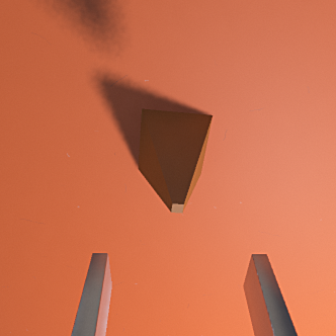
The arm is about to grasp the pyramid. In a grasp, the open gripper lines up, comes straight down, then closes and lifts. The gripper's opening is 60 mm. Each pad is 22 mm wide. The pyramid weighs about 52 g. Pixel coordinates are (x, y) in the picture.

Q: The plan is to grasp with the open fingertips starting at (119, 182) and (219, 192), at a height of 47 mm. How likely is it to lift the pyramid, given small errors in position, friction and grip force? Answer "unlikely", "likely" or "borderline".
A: likely
